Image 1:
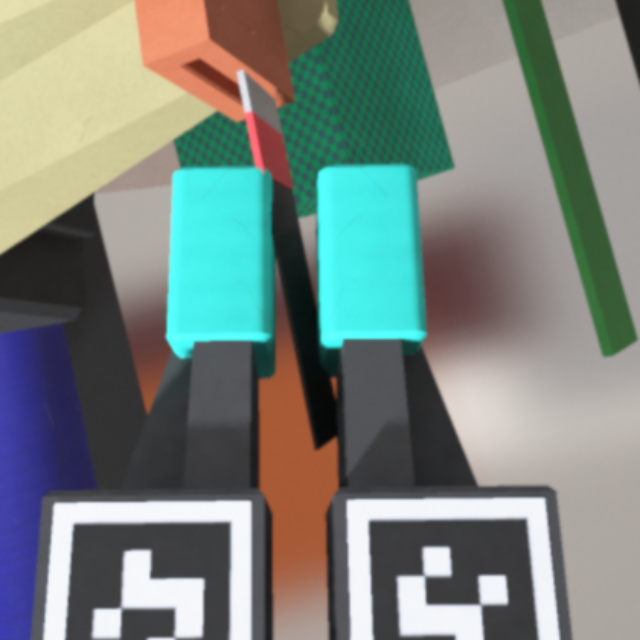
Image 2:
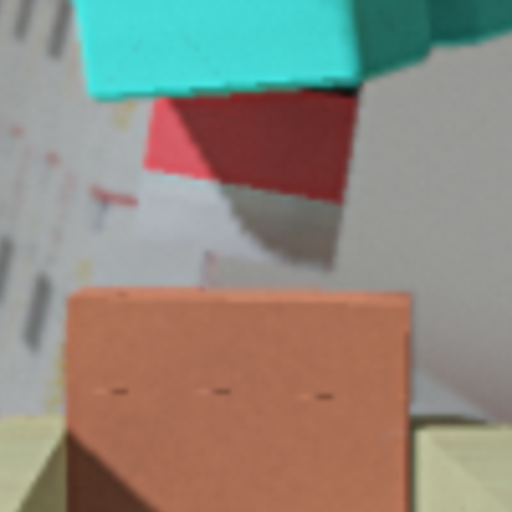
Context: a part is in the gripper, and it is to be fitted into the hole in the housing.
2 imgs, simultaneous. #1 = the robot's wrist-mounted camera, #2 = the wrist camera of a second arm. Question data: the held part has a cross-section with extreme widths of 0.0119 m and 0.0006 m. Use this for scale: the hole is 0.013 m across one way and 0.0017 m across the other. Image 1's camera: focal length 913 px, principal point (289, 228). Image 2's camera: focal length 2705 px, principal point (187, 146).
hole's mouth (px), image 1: (224, 84)
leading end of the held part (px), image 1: (257, 86)
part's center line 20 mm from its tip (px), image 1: (297, 283)
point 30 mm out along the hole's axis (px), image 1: (269, 376)
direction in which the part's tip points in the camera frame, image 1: [-0.20, -0.97, 0.14]
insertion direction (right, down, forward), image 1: [-0.16, -0.95, 0.27]
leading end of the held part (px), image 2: (232, 255)
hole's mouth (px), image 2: (242, 294)
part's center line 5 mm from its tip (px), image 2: (245, 168)
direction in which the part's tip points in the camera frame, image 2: [-0.15, 0.99, 0.07]
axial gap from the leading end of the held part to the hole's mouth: 1.9 mm
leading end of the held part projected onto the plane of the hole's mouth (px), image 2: (231, 288)
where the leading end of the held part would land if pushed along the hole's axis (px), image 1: (254, 69)
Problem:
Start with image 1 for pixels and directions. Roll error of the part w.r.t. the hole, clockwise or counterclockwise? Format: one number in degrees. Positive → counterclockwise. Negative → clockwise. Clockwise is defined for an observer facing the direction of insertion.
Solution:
-11
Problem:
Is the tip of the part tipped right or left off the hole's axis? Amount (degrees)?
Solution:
2 degrees left
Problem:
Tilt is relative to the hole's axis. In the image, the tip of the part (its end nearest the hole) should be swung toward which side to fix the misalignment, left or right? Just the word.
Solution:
right
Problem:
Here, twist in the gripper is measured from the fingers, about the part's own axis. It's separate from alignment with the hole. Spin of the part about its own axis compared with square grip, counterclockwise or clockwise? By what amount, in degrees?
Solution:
13 degrees counterclockwise
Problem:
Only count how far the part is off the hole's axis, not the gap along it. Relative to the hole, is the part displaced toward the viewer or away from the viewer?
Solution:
Toward the viewer
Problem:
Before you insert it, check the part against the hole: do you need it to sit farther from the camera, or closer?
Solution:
Farther
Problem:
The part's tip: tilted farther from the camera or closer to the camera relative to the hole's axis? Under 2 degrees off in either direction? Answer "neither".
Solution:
closer
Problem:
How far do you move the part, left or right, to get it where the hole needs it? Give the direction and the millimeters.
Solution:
3.2 mm left
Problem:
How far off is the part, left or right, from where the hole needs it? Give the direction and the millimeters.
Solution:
3.2 mm right
